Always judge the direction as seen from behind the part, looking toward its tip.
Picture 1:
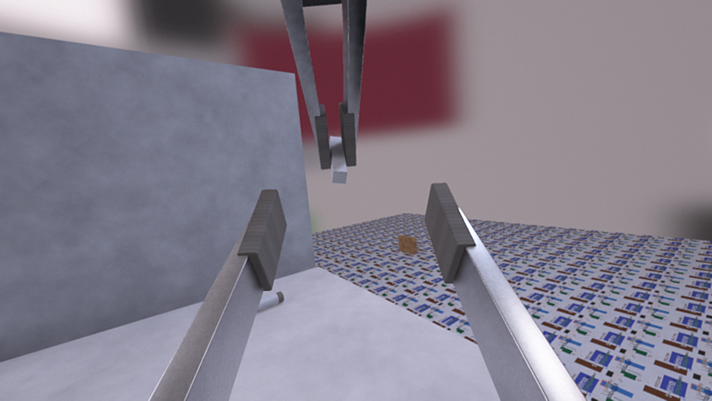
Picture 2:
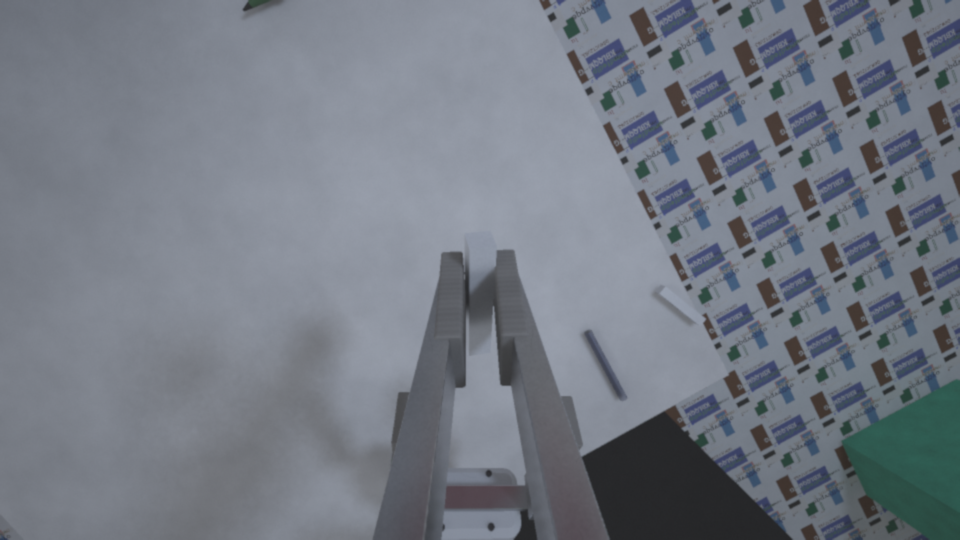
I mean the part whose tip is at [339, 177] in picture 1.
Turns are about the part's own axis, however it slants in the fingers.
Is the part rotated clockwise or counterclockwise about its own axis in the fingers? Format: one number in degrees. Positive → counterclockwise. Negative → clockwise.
10
